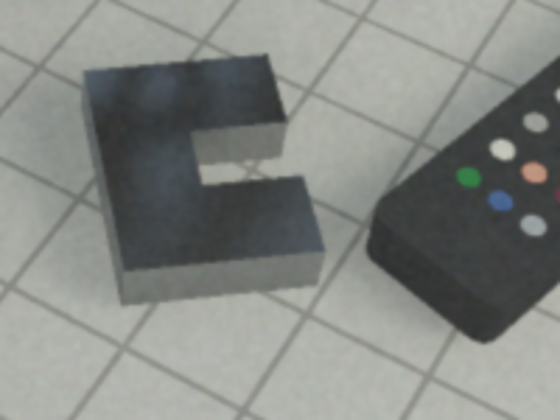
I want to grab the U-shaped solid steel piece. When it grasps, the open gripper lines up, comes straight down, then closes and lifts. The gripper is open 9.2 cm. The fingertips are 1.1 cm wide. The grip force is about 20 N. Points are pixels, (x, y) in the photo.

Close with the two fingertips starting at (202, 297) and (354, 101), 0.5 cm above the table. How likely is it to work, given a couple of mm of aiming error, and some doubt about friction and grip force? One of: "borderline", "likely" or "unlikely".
borderline
